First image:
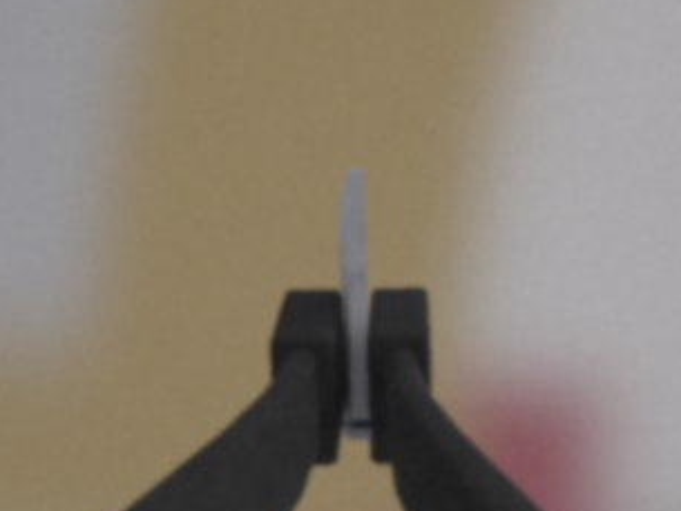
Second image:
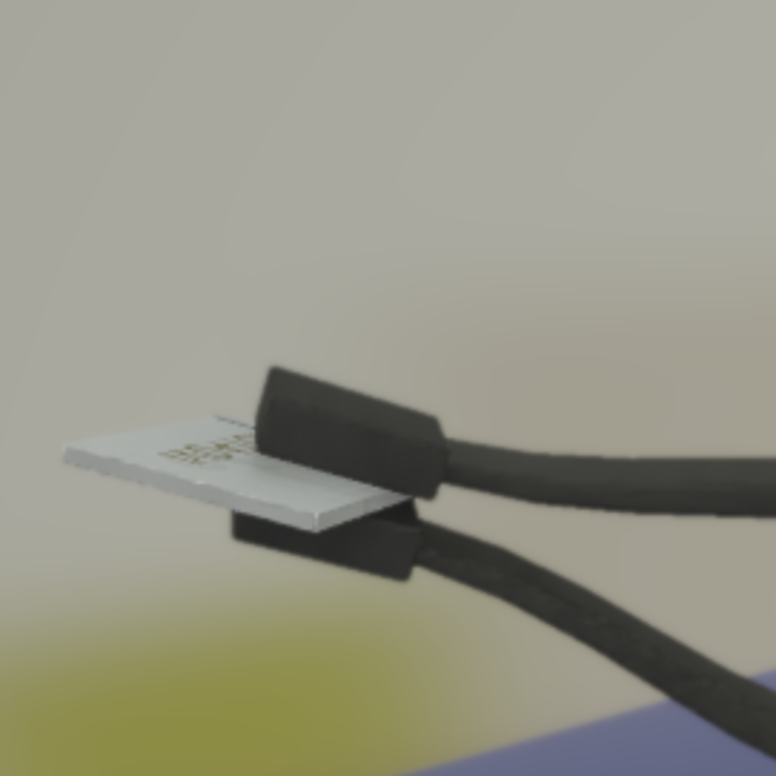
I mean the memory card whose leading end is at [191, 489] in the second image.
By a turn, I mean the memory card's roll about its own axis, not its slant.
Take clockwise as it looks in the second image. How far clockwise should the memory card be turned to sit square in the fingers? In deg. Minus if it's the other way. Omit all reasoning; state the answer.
6
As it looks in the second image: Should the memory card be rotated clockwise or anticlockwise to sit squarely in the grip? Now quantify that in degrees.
6 degrees clockwise
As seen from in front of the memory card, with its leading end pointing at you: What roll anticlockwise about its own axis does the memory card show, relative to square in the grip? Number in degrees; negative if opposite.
6
